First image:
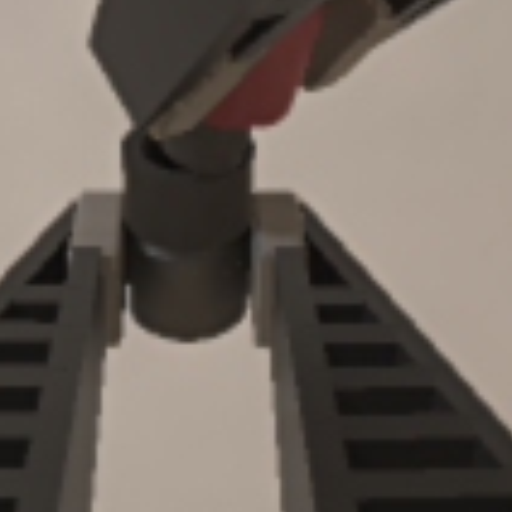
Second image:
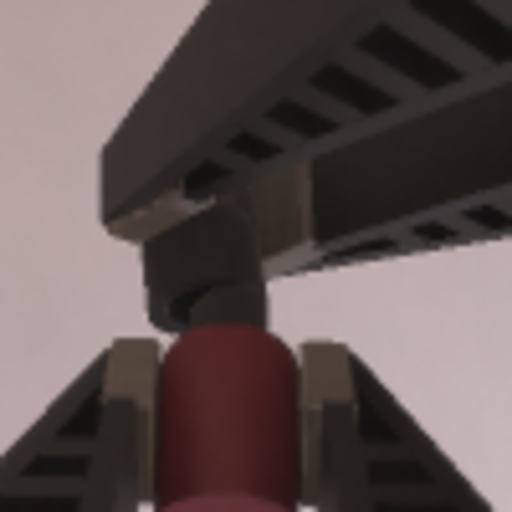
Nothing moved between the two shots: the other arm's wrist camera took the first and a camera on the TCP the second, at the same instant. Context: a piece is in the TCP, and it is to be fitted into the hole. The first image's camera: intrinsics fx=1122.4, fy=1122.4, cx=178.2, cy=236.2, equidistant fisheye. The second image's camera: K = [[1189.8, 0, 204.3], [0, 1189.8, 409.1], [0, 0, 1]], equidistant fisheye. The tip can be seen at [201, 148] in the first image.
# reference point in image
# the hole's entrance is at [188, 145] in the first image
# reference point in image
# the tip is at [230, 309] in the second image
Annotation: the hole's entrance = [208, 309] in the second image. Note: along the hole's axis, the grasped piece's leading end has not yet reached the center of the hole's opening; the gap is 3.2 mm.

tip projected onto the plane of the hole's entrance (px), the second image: [227, 287]
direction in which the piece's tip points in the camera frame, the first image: [-0.22, 0.74, 0.63]
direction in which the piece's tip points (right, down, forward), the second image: [0.03, -0.83, 0.56]
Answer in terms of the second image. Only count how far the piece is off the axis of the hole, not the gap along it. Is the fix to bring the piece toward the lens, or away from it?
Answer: Away from the lens, 5.0 mm.
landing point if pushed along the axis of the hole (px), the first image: [201, 171]
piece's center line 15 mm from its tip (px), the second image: [229, 406]
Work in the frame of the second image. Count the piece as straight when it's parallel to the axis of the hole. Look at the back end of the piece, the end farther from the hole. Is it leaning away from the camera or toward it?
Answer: Toward it
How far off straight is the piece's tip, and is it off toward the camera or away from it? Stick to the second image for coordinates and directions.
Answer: 11°, away from the camera
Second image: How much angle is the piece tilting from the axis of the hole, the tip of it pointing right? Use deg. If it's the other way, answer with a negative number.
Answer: 7
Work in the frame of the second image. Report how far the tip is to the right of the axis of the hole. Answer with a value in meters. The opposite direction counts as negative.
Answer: 0.0029
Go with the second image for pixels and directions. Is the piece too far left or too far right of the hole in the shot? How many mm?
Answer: Right, 2.9 mm
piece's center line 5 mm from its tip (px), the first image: [211, 112]
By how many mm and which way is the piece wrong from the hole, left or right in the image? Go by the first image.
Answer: 1.6 mm right
